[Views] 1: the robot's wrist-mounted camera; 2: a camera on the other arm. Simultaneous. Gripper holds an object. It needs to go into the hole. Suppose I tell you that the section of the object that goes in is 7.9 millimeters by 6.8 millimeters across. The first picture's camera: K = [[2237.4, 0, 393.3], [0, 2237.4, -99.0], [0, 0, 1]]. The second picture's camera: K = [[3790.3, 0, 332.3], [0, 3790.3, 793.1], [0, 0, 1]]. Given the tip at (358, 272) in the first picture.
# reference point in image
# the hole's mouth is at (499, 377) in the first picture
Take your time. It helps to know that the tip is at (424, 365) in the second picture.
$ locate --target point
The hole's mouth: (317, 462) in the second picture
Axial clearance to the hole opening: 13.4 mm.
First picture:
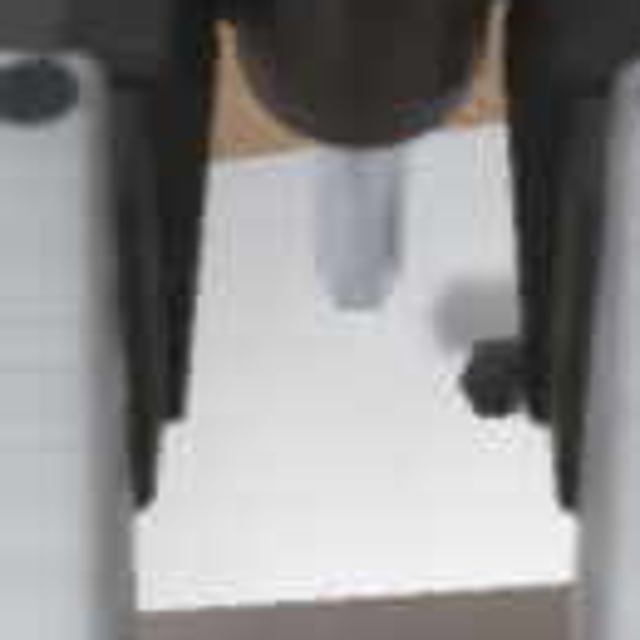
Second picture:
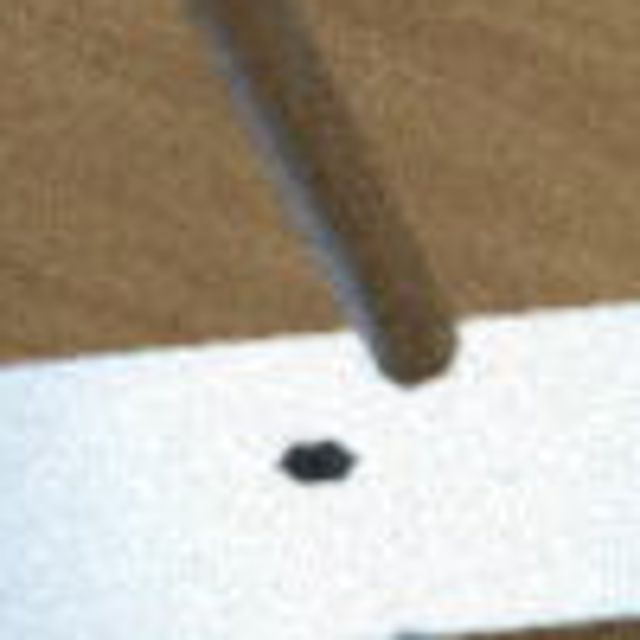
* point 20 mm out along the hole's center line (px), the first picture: (421, 315)
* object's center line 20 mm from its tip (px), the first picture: (359, 187)
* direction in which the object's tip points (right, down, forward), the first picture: [-0.02, 0.48, 0.88]
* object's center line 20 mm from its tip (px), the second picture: (329, 178)
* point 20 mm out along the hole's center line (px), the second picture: (311, 261)
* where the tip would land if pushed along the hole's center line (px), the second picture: (425, 498)
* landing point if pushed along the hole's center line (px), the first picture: (412, 315)
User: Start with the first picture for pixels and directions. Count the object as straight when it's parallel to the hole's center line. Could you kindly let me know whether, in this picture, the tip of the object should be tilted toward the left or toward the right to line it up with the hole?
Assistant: The tip should be tilted toward the right.
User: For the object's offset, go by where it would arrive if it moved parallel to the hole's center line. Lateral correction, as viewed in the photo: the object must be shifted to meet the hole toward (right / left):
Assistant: Right
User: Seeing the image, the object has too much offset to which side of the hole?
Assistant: The left
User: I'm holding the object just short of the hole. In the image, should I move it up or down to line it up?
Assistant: down
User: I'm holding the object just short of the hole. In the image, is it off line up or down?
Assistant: up
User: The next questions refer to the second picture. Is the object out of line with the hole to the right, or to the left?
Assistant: right
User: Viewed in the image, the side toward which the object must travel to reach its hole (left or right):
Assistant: Left
